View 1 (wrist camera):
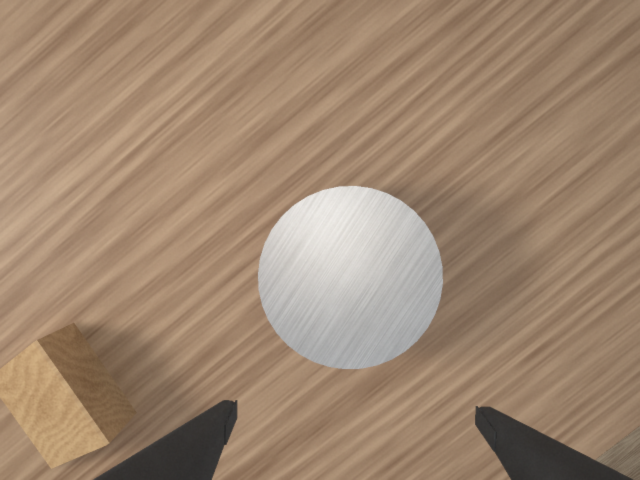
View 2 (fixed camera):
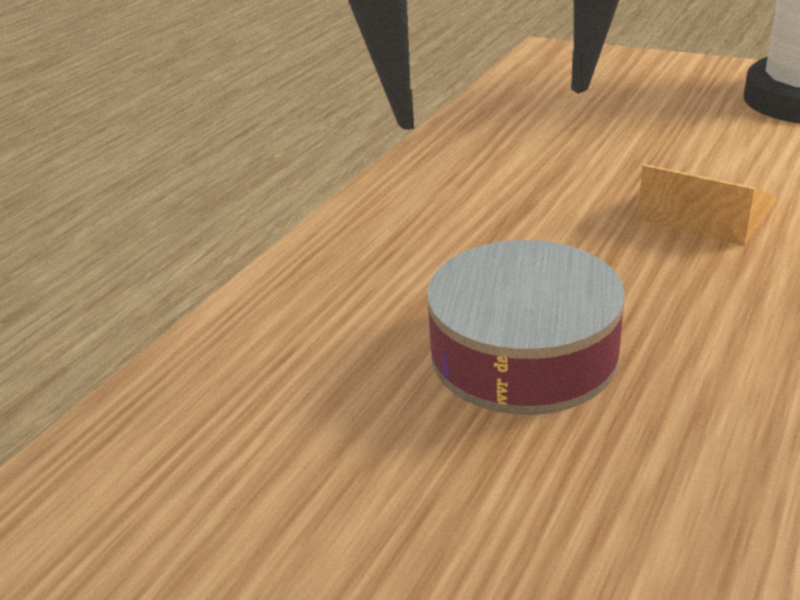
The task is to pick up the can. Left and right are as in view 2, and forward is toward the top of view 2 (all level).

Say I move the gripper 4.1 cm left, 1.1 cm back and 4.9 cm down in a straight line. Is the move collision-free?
Yes.
